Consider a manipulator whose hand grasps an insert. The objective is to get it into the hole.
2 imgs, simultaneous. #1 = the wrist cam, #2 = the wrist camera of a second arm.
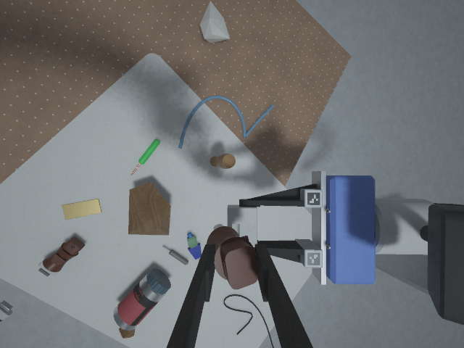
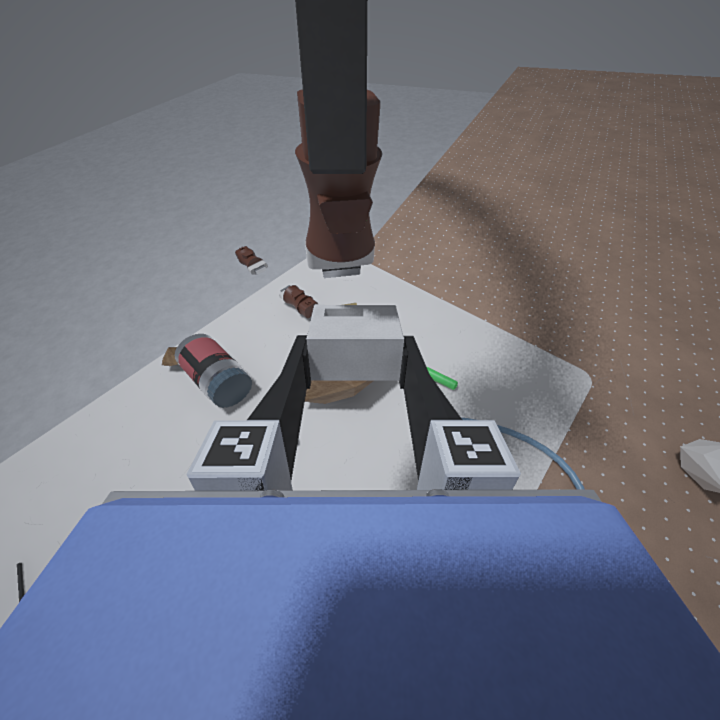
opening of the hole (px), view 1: [235, 232]
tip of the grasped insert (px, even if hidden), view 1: [219, 238]
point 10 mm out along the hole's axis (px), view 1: [236, 235]
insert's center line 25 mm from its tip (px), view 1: [226, 247]
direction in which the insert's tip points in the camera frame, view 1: [-0.28, 0.03, 0.96]
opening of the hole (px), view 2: [343, 312]
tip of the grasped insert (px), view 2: [340, 272]
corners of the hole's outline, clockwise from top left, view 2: [325, 308], [363, 308], [363, 316], [323, 316]
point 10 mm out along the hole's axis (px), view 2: [343, 291]
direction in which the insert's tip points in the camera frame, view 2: [-0.04, 0.61, 0.79]
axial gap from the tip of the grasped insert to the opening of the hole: 12.9 mm
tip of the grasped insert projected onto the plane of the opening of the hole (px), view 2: [341, 298]
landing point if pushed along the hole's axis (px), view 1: [220, 234]

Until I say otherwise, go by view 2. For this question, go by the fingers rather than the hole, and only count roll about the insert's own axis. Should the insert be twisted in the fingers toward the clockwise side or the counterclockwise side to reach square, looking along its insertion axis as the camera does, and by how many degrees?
the clockwise side, 11 degrees

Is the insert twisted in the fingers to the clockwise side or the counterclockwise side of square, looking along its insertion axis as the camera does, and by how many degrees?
the counterclockwise side, 11 degrees

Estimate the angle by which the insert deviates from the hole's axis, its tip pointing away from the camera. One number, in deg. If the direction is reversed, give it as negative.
16

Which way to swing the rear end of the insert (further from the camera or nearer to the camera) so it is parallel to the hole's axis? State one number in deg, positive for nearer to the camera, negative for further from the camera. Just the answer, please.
-16

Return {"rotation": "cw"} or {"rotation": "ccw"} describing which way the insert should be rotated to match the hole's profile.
{"rotation": "cw"}

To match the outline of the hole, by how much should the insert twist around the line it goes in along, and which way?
Clockwise, 11°.

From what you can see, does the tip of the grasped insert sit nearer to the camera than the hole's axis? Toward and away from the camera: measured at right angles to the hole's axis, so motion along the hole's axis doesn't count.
no

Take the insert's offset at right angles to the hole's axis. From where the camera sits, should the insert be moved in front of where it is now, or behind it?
in front

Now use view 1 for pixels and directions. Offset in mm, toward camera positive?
-2.5 mm

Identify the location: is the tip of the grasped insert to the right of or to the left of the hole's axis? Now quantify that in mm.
14.6 mm left

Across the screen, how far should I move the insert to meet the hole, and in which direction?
14.6 mm to the right

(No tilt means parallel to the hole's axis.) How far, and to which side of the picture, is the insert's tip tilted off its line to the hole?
16° to the left
